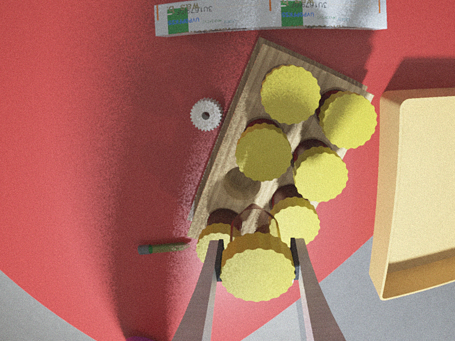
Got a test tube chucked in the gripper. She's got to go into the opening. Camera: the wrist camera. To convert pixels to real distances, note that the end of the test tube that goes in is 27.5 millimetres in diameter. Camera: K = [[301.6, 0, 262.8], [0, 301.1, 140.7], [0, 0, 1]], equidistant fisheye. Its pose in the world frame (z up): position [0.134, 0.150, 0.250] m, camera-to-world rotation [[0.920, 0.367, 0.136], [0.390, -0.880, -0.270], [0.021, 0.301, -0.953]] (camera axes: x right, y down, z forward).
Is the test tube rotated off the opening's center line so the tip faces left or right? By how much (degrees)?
Left, 2°
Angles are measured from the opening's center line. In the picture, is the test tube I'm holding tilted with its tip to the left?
Yes
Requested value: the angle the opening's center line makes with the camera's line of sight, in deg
26°
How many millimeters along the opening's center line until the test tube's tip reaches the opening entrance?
37.4 mm
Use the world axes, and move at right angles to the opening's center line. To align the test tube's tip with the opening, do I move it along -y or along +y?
-y
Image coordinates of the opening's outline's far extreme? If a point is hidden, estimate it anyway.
(241, 201)
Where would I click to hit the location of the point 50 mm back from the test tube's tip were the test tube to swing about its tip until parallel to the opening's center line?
(252, 258)
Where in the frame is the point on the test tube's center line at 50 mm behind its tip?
(256, 258)
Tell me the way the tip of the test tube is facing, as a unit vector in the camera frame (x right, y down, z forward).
[-0.06, -0.30, 0.95]
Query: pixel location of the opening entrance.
(242, 184)
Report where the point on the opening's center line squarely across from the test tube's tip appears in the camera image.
(239, 210)
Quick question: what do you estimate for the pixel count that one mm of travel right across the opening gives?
1.3
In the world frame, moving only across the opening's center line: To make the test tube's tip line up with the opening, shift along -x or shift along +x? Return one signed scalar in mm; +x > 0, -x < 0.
-7.5
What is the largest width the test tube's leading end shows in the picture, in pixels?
11 px
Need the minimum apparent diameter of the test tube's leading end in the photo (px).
9 px
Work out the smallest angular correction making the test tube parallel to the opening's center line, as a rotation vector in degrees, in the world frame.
[1, -2, 0]
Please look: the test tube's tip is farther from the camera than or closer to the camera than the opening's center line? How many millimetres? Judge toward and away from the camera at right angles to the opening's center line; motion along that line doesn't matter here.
Closer, 2.1 mm
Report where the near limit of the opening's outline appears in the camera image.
(243, 167)
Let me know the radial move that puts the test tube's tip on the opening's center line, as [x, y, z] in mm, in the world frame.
[-7.5, -4.8, 0.0]
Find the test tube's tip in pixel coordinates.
(253, 208)
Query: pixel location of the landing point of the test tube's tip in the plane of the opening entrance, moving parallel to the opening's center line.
(253, 182)
